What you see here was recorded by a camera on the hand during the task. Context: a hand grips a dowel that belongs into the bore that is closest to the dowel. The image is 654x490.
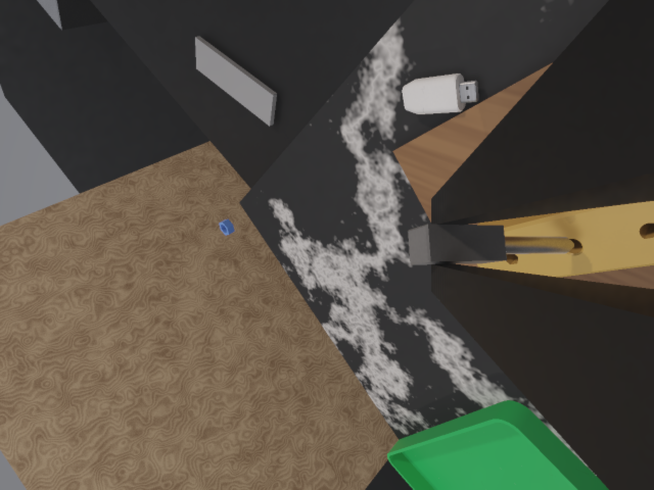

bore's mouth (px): (572, 246)
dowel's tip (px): (571, 245)
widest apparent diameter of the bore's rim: 19 px
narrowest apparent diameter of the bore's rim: 14 px
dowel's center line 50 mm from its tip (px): (431, 245)
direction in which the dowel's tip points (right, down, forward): [0.94, 0.00, 0.33]
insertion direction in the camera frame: [0.67, -0.48, 0.57]
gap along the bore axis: 3.5 mm
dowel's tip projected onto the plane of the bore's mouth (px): (575, 239)
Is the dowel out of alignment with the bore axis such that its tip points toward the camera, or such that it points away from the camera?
away
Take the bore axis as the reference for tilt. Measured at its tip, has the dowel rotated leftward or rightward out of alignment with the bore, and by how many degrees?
Rightward, 33°
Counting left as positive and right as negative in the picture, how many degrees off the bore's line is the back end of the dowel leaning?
33°
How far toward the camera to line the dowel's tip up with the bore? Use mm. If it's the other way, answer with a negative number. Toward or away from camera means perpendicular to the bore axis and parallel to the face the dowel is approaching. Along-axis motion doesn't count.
-2.9
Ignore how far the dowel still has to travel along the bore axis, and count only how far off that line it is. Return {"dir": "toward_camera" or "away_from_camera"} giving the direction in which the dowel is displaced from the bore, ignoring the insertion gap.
{"dir": "toward_camera"}
